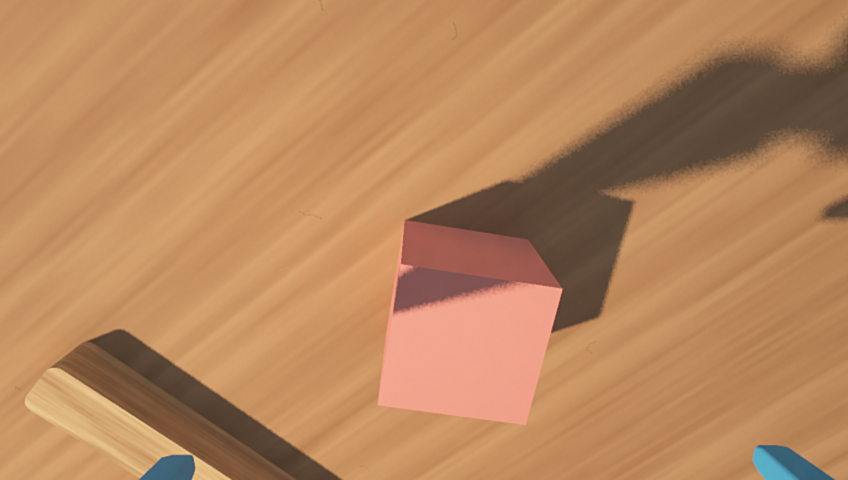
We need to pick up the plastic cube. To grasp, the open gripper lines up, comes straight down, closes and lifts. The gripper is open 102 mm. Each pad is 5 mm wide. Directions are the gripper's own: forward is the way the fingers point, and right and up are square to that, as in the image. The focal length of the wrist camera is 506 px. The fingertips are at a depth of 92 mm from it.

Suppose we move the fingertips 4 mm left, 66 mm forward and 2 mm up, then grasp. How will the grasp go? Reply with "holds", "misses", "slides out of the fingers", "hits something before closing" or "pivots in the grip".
holds
